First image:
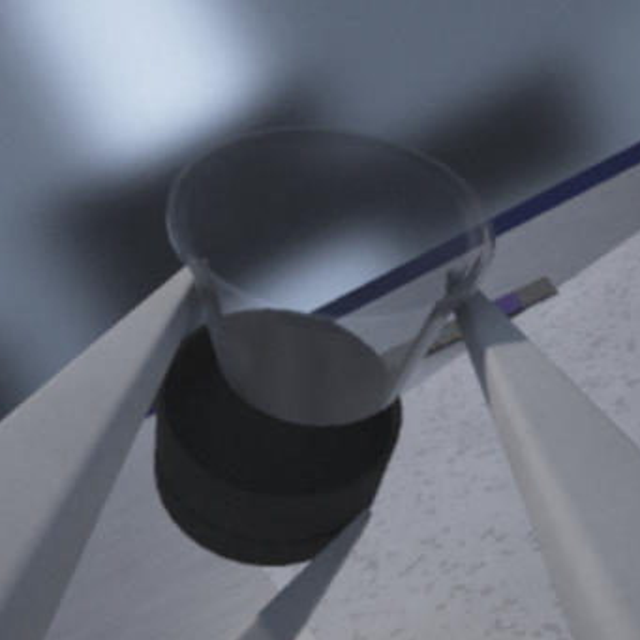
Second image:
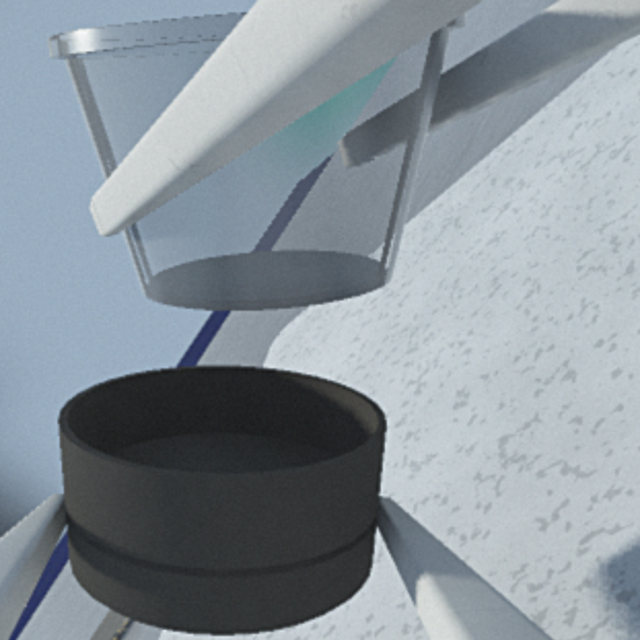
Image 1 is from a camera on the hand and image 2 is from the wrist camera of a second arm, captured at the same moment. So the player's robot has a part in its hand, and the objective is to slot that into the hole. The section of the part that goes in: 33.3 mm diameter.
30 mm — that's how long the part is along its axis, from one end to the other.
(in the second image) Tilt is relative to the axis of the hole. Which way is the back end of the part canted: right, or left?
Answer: It's canted left.
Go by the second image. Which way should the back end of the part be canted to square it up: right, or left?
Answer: It should be canted right.
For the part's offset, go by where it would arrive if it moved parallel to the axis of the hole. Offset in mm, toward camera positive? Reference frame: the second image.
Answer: 2 mm
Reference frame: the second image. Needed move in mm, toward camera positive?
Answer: -2 mm
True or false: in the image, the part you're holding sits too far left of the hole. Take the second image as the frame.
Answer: False
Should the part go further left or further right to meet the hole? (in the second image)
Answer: left
